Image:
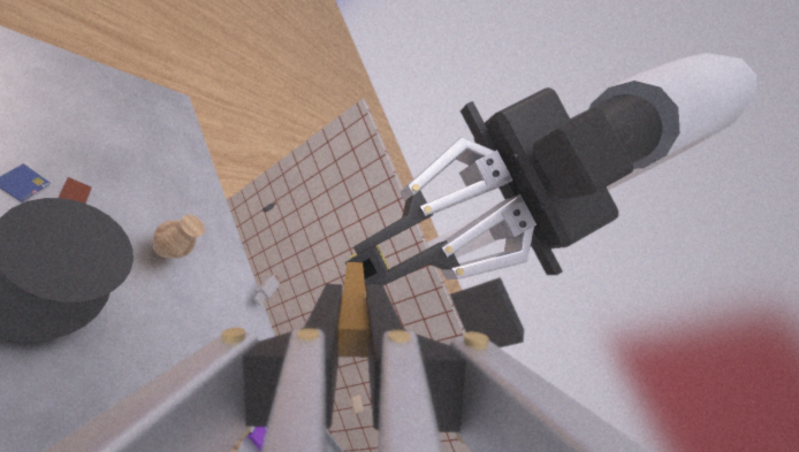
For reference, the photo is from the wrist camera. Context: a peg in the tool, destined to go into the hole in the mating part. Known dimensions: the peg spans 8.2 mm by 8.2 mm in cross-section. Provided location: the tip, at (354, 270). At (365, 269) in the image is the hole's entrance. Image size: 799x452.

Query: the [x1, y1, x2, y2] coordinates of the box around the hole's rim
[354, 257, 377, 280]

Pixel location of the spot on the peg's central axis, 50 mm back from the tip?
(354, 301)

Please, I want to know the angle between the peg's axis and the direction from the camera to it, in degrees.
14°

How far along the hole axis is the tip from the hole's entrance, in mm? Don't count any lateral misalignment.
Hard to tell when looking along the axis: roughly 0 to 15 mm. A look from the side would settle it.

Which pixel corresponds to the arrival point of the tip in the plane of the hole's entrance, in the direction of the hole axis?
(355, 268)

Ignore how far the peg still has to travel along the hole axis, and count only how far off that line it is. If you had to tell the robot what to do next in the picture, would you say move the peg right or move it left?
I'd say move it right.

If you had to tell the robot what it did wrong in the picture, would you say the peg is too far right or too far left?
I'd say it's too far left.

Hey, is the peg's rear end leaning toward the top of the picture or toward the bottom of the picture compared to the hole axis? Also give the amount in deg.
down, 7°

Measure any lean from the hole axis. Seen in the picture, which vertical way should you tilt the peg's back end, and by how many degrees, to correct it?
Up, 7°

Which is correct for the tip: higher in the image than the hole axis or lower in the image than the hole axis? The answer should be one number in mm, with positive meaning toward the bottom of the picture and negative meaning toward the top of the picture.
-0.2

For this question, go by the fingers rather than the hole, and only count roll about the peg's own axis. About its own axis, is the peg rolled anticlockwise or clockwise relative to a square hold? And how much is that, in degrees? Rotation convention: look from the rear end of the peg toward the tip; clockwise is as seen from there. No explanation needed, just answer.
0°

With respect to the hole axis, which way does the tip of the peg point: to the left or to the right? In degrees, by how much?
left, 6°

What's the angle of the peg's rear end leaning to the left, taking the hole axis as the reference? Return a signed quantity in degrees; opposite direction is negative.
-6

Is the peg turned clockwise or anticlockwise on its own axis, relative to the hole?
clockwise
